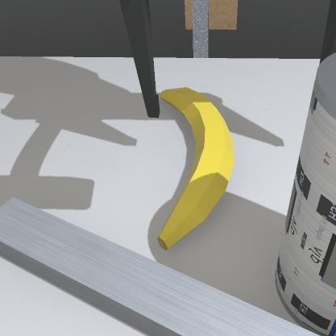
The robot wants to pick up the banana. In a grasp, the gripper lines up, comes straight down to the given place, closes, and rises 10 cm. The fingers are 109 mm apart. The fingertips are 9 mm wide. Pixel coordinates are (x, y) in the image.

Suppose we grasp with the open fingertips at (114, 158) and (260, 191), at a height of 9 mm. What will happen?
It's held firmly, and lifts cleanly.
